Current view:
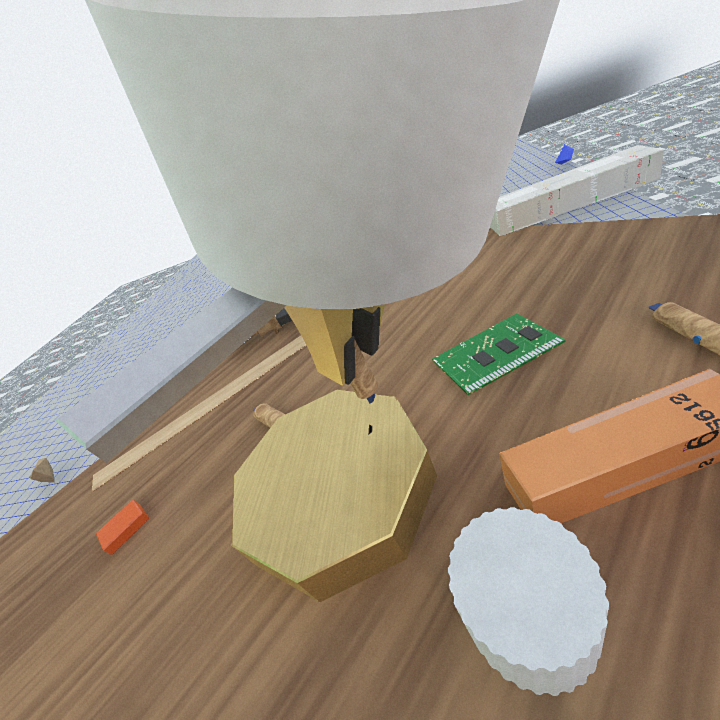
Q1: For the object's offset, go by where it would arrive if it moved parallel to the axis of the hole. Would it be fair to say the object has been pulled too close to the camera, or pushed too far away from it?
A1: pulled
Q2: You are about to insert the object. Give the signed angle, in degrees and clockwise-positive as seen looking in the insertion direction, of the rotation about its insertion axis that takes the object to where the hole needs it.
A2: -10°
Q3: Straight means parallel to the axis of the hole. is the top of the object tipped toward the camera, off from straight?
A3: no
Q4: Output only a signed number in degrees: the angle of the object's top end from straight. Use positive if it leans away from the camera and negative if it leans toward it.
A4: 4
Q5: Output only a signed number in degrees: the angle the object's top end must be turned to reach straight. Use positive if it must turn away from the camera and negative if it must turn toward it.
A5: -4
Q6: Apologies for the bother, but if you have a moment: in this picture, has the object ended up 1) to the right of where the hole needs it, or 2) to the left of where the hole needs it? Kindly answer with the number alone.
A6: 1
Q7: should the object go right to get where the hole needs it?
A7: no
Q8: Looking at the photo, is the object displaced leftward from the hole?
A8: No
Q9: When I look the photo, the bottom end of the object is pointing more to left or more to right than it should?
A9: right
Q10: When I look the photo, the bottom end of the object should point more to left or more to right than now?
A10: left
